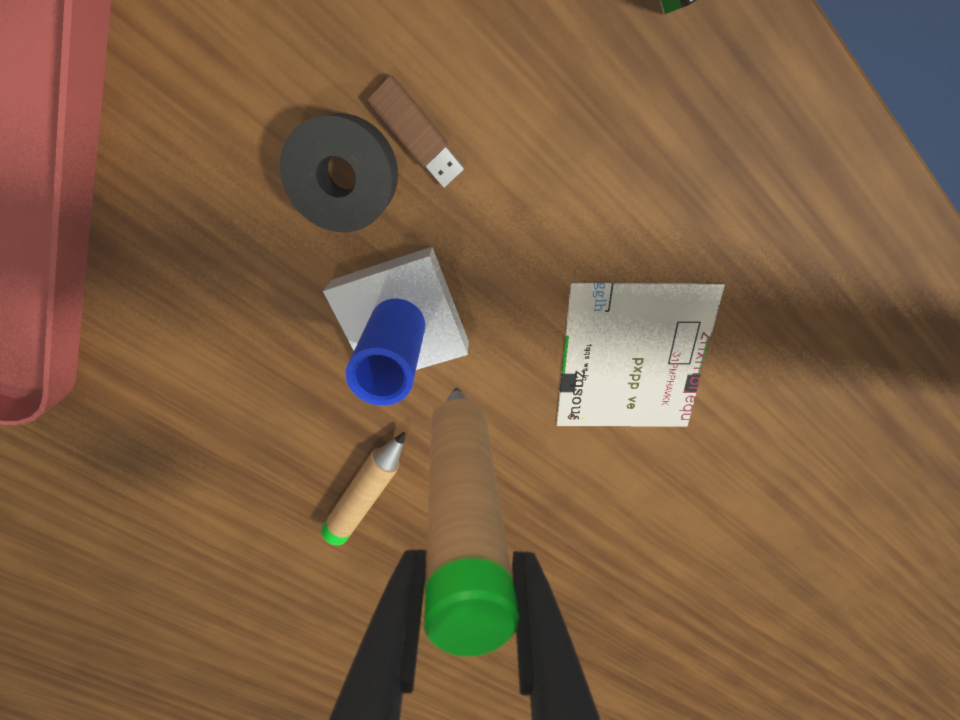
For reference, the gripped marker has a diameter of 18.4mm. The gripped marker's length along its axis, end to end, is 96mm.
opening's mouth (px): [379, 377]
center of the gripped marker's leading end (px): [456, 389]
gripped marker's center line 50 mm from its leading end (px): [462, 476]
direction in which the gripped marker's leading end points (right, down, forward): [-0.07, -0.42, 0.90]
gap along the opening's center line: 1.35 cm
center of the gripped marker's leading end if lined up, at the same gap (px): [372, 396]
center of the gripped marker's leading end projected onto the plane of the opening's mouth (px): [458, 371]

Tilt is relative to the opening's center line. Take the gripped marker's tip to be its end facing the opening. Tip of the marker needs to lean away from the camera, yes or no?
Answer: No

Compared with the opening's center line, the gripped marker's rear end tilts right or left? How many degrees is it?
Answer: right, 3 deg

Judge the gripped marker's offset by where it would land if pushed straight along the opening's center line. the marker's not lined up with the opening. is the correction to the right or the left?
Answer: to the left

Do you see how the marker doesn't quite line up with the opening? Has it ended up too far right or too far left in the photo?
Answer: It's ended up too far right.

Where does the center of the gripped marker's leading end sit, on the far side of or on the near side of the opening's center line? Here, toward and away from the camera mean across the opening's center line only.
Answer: near side
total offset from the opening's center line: 3.12 cm
